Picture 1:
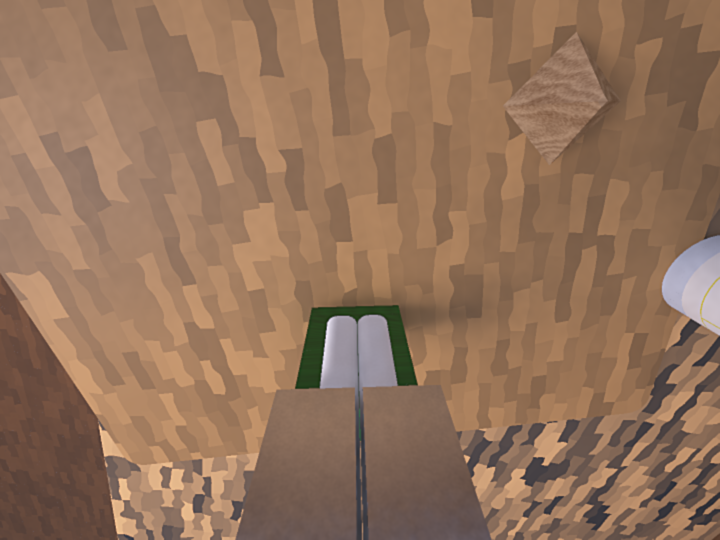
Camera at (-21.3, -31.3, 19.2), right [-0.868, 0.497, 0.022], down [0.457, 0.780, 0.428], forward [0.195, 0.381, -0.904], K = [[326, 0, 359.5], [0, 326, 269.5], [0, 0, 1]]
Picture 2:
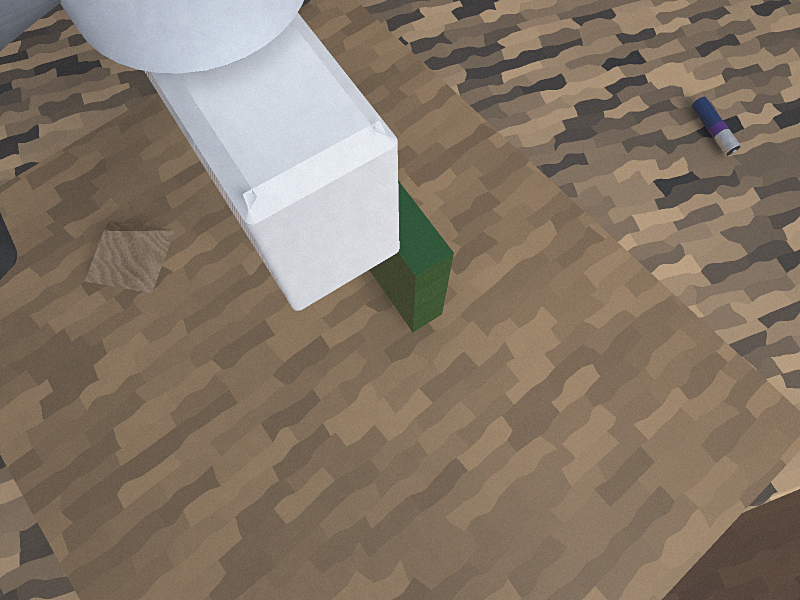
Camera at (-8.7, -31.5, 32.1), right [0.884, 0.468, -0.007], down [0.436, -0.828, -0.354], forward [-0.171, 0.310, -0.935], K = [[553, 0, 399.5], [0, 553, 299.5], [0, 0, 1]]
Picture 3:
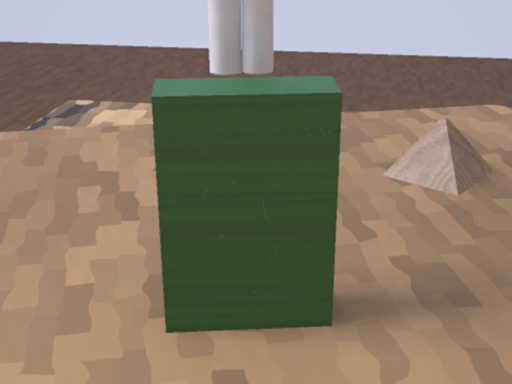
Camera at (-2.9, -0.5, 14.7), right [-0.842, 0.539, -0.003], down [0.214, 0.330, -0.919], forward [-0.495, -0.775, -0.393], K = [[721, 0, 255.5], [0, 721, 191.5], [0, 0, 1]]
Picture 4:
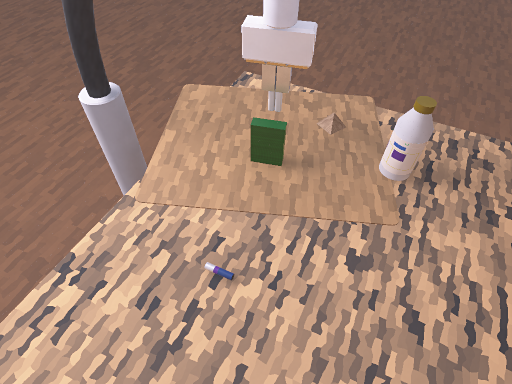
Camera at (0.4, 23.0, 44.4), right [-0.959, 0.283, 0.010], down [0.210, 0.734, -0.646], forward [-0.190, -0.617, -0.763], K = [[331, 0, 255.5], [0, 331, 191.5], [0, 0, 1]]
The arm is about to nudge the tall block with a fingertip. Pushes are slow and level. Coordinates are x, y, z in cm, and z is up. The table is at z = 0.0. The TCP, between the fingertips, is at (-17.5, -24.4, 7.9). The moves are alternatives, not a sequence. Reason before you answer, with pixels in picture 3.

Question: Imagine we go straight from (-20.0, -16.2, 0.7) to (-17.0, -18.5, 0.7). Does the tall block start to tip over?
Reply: Center of mass: (246, 207)
Path: (421, 303) to (316, 299)
The push is 0.7 cm up, and the edge of the base is 3.1 cm past the center of mass.
Tipping takes table friction over about 4.4, and most tables have less.
Answer: No

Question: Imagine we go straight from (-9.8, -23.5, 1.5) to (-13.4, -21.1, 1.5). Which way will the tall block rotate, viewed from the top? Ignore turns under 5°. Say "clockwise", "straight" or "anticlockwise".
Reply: Center of mass: (246, 207)
Path: (78, 275) to (194, 276)
The line of the push goes through the center of mass.
That leaves almost no lever to turn it.
Answer: straight
